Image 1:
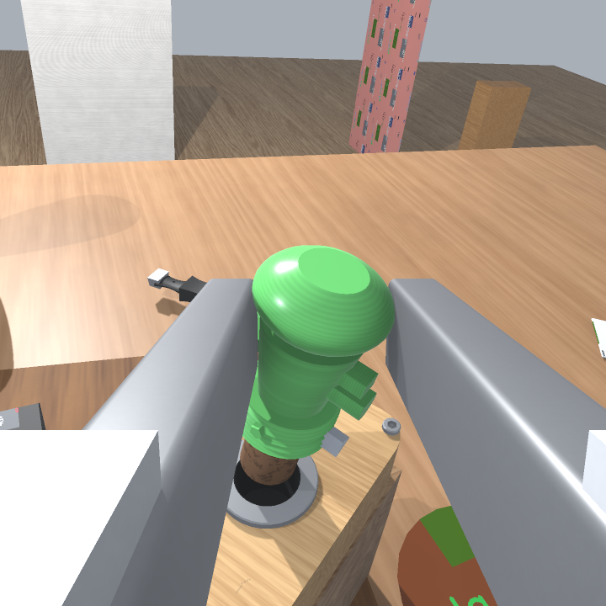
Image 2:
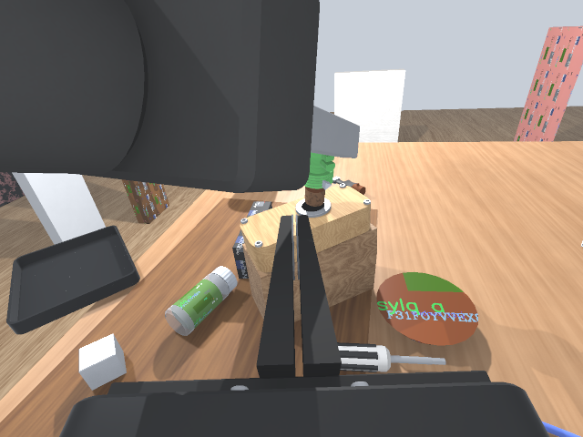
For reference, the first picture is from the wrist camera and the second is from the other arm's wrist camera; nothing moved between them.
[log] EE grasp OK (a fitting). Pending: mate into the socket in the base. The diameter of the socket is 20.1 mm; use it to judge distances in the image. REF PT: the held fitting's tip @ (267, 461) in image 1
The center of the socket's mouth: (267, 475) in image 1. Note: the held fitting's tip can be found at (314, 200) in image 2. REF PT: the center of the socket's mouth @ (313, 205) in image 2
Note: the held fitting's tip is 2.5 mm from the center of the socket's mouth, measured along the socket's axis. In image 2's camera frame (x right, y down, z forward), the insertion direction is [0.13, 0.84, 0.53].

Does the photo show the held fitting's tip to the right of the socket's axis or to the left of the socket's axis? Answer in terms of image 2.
right
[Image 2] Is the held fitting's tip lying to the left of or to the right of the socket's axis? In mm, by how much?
1.7 mm right
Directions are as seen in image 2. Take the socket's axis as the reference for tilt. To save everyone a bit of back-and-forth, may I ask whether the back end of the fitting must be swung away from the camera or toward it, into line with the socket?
Away
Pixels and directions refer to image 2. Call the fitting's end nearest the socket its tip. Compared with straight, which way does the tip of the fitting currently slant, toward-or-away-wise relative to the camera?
Away from the camera
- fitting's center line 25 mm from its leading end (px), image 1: (285, 410)
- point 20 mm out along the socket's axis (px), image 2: (310, 185)
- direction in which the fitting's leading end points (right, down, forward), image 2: [-0.02, 0.79, 0.61]
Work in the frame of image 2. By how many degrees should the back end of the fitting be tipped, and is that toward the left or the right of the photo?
8°, toward the left.
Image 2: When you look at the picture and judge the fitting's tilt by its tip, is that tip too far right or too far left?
The tip is too far left.
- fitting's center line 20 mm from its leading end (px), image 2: (315, 181)
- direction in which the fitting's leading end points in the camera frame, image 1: [-0.23, 0.75, 0.62]
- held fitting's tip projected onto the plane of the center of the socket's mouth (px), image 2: (314, 203)
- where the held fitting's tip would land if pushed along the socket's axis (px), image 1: (267, 465)
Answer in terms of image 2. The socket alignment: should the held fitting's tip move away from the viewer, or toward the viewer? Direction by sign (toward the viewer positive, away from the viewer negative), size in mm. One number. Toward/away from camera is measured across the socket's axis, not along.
3.1
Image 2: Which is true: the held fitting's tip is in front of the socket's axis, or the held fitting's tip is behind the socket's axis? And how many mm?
3.1 mm behind
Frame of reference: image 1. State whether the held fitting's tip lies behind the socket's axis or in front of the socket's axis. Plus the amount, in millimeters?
3.6 mm behind
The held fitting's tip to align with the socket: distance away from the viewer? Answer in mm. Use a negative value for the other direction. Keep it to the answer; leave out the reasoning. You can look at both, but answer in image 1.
-3.6
